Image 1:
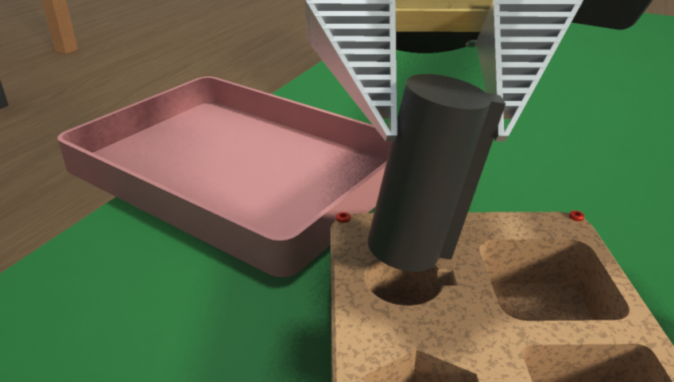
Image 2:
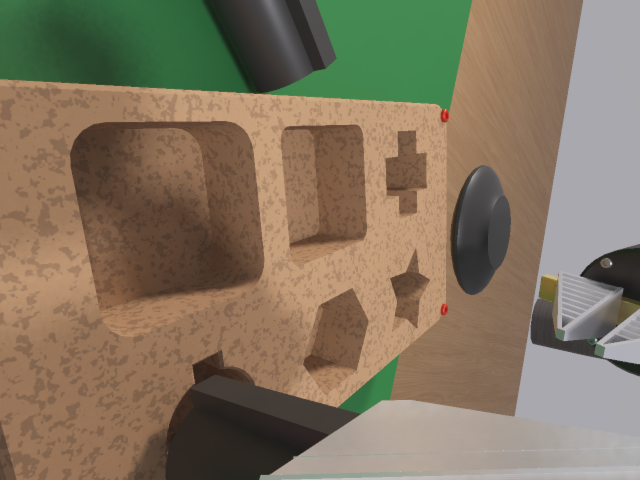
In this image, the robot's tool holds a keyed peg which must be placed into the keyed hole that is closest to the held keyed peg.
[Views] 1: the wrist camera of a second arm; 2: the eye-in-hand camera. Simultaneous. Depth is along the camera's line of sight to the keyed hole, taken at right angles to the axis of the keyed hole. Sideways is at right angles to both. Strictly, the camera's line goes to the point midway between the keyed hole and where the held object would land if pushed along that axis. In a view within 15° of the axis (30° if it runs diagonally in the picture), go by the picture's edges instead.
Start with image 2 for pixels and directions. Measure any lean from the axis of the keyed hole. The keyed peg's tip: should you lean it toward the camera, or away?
toward
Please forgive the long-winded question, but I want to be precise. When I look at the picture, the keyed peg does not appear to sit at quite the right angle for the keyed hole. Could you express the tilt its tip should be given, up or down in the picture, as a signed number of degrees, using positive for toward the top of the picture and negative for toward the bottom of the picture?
+5°
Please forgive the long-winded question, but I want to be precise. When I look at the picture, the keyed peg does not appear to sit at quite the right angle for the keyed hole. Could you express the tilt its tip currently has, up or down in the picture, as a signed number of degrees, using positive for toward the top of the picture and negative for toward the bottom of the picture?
-5°
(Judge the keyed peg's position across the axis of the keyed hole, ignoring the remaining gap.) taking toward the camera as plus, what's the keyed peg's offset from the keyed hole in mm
+3 mm
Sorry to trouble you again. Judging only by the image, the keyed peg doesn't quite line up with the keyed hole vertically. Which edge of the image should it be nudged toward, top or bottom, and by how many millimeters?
Top, 5 mm
